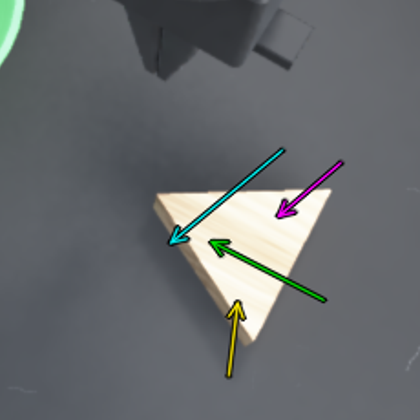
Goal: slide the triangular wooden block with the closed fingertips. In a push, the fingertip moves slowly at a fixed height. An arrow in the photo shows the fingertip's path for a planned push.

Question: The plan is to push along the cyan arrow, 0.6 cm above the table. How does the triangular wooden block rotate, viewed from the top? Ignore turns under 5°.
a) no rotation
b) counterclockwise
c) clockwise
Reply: b
